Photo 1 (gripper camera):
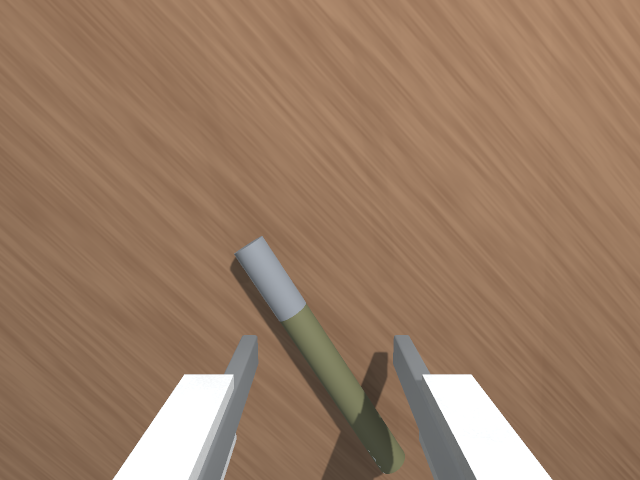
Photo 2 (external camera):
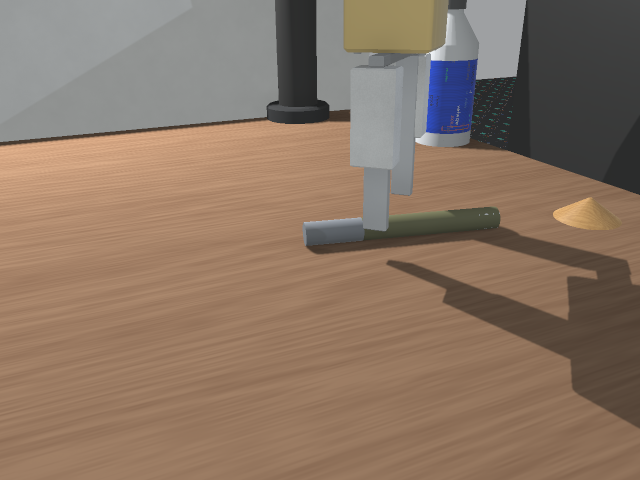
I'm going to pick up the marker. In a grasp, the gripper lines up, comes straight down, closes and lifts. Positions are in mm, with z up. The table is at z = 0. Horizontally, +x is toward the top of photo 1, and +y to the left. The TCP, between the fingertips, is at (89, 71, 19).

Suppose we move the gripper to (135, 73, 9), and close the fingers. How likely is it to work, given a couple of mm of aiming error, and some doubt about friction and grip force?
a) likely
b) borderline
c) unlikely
c
